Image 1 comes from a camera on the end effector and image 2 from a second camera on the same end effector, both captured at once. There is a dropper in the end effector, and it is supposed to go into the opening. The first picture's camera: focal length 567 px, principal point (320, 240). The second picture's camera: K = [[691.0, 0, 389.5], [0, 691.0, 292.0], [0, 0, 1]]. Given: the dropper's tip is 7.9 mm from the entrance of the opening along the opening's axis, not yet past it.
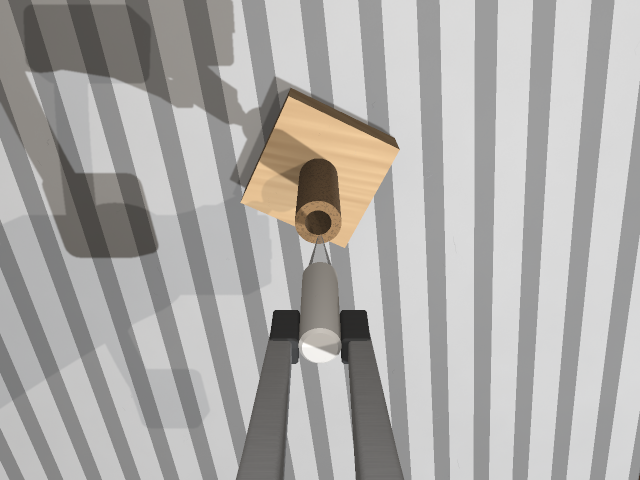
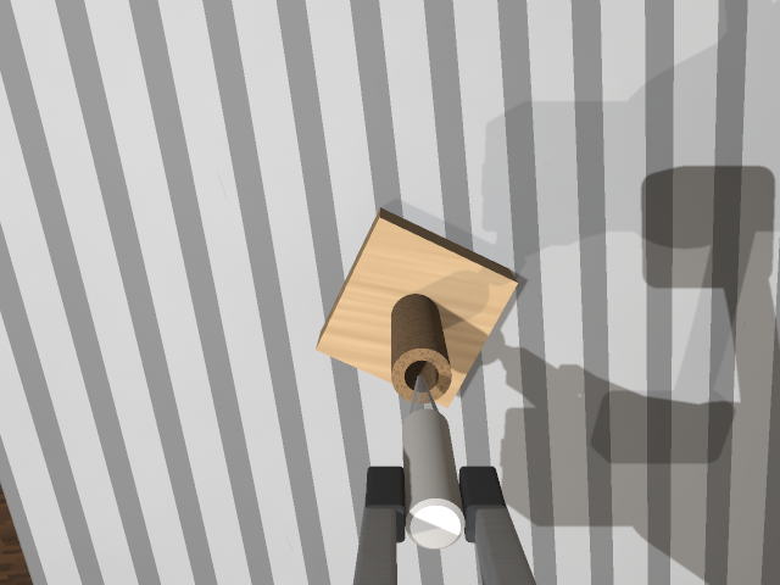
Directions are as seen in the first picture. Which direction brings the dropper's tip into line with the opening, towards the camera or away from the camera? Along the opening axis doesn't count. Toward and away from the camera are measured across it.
Towards
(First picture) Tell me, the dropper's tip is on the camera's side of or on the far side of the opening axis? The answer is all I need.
Far side
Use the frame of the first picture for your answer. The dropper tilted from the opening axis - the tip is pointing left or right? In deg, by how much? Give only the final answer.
0°
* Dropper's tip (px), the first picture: (320, 237)
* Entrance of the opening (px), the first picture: (318, 222)
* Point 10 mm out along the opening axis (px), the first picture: (318, 232)
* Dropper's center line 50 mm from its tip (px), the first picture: (320, 303)
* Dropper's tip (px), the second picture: (420, 378)
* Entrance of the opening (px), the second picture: (421, 376)
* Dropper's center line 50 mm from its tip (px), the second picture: (429, 465)
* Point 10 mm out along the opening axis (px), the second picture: (423, 389)
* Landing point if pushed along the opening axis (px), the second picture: (419, 367)
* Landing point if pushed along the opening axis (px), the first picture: (320, 229)
